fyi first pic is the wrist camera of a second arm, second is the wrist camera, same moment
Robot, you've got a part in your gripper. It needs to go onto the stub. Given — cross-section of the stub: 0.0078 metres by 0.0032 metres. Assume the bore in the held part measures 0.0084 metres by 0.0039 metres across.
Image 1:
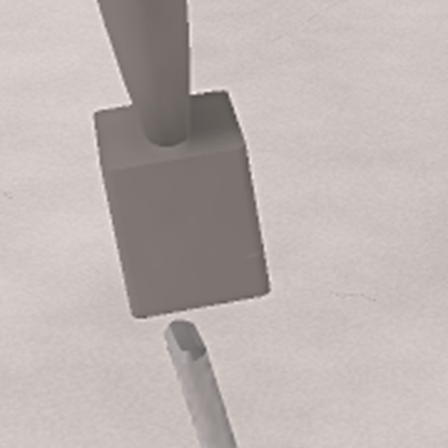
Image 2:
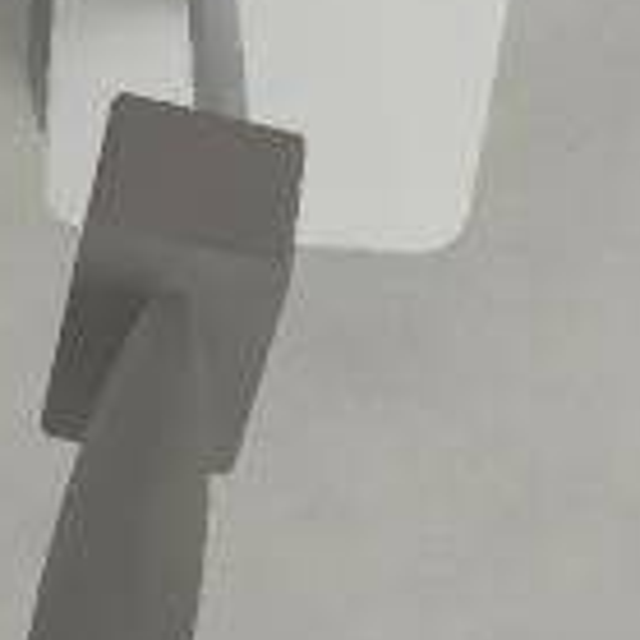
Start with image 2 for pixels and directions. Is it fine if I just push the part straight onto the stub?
Not yet. Tilt the part's rear end 8° right and 6° to the near side, pivoting on its leading end. Twist it 7° counterclockwise, as seen from its rear end. Shift the part 3 mm right. Then guide it straight on.
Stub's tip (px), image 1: (182, 335)
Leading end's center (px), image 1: (194, 272)
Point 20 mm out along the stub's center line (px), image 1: (124, 157)
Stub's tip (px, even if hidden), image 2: (225, 176)
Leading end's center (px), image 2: (185, 218)
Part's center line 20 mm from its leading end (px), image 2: (151, 409)
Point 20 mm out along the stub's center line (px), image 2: (236, 331)
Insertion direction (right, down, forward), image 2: [-0.01, -0.64, 0.77]
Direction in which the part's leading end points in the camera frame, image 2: [0.11, -0.71, 0.70]
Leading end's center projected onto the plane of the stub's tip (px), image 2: (183, 174)
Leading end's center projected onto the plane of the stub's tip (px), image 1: (210, 324)
